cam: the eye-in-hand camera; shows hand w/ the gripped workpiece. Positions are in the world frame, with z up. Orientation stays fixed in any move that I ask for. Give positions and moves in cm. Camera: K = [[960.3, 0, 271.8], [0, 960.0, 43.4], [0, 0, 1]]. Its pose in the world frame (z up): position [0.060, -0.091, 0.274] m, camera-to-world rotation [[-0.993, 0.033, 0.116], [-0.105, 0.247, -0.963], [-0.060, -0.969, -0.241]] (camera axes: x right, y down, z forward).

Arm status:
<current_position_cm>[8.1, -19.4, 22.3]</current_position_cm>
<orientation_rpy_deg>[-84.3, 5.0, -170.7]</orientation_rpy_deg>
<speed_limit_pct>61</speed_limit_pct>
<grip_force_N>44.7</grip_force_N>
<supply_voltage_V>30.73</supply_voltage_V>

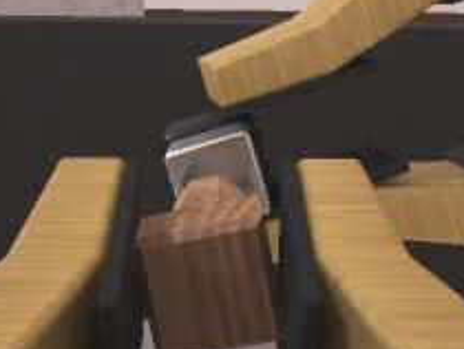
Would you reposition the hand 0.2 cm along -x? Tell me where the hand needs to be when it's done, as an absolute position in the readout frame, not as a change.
[7.9, -19.4, 22.3]

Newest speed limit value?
61%
